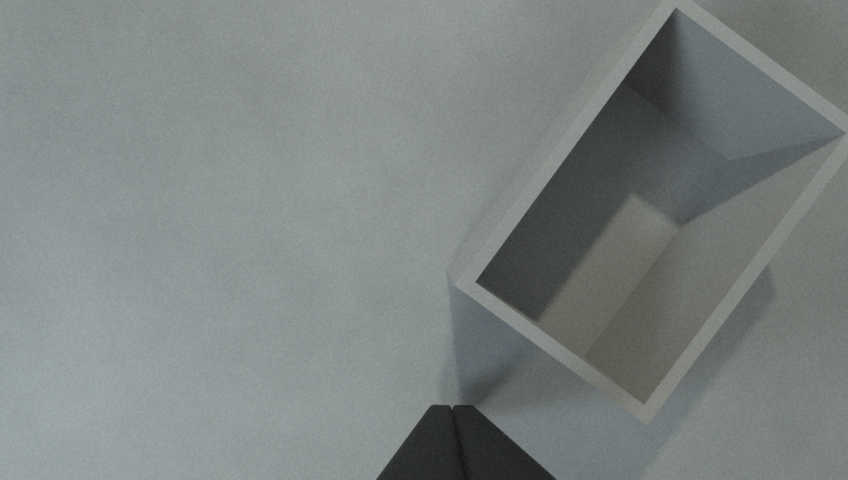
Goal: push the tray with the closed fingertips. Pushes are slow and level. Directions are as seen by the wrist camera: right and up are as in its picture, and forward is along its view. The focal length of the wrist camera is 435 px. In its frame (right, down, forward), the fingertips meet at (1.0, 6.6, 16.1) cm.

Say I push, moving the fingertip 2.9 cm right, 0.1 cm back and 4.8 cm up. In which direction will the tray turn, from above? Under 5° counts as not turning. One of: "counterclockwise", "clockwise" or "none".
none
